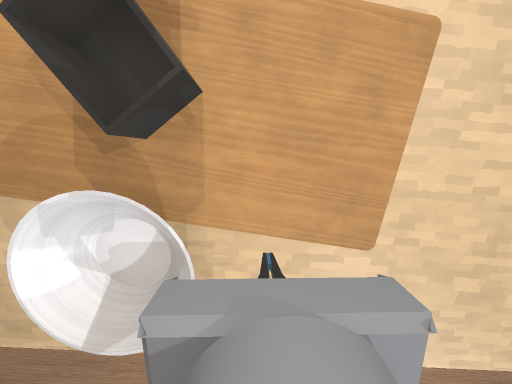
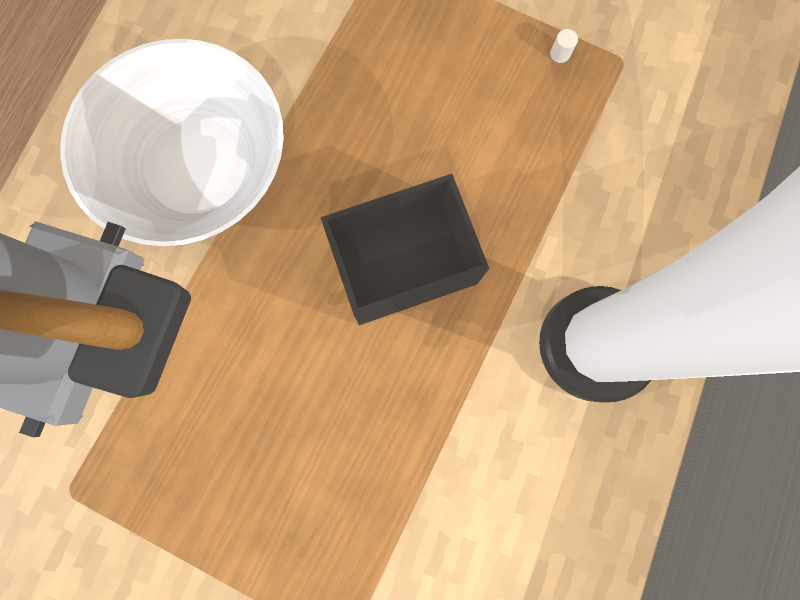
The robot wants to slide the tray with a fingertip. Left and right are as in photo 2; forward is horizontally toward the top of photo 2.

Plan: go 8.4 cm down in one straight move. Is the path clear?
No
